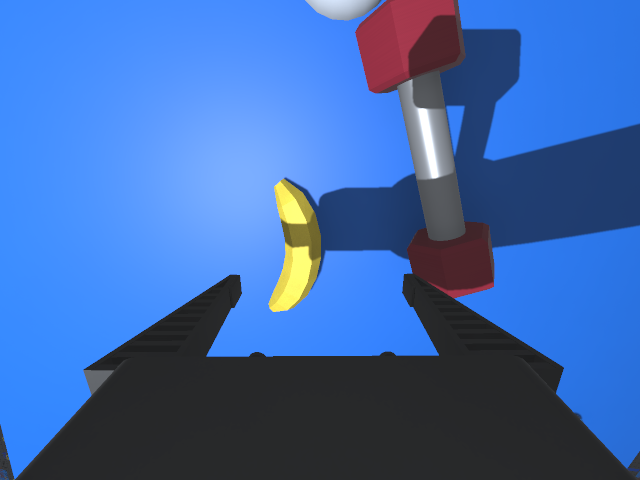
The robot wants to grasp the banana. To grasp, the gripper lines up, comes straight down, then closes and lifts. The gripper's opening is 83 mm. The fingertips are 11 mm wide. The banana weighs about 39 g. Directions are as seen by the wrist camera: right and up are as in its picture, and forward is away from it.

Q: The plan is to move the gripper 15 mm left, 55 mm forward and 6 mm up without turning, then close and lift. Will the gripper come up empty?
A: Yes.

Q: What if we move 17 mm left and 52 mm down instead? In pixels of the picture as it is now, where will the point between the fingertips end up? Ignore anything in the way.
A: [288, 384]

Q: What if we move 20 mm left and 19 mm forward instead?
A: [286, 278]

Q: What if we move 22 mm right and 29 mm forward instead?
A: [358, 276]

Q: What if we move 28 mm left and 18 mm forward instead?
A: [272, 278]

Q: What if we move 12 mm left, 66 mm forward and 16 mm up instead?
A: [304, 248]

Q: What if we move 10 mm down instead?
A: [322, 303]

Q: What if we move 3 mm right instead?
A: [326, 283]
